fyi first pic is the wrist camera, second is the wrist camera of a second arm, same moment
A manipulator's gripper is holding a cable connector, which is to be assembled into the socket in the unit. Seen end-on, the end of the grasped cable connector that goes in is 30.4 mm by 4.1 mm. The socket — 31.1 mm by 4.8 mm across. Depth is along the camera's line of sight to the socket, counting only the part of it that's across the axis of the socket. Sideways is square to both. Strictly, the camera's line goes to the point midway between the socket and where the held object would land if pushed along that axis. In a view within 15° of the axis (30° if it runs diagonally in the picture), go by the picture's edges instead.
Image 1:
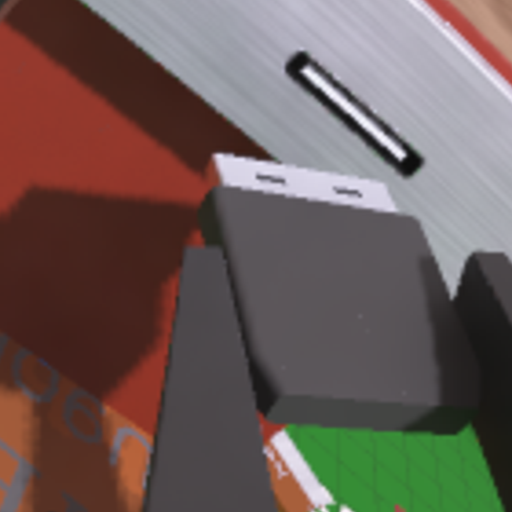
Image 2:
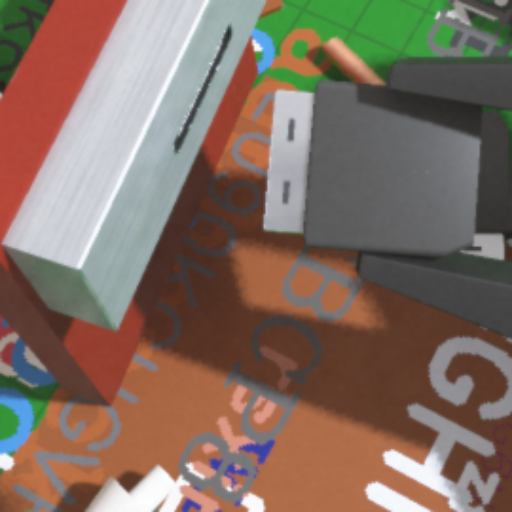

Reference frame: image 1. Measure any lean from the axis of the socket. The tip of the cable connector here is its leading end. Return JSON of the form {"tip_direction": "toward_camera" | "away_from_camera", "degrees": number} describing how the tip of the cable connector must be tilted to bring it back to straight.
{"tip_direction": "away_from_camera", "degrees": 16.5}
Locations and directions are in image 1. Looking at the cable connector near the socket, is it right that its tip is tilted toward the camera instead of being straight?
Yes
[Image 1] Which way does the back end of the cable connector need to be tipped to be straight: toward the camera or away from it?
The back end needs to be tipped toward the camera.
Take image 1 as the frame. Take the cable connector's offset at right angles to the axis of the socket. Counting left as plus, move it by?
-12.0 mm
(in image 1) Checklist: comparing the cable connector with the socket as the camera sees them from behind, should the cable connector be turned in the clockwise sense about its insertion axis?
Yes
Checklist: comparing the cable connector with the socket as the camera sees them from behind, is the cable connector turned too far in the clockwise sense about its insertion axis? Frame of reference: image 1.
No
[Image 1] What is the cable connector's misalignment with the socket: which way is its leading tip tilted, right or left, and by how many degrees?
Left, 2.8 degrees
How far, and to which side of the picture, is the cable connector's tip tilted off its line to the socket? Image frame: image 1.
2.8° to the left
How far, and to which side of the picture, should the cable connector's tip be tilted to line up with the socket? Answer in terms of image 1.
2.8° to the right
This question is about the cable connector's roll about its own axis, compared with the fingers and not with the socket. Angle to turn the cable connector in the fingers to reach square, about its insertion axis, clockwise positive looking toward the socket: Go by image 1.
-13.4°
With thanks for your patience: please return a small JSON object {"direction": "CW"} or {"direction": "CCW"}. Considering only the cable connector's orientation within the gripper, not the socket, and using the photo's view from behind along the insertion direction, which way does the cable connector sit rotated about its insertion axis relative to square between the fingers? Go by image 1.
{"direction": "CW"}
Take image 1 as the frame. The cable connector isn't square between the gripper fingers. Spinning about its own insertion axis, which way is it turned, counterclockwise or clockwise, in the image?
clockwise
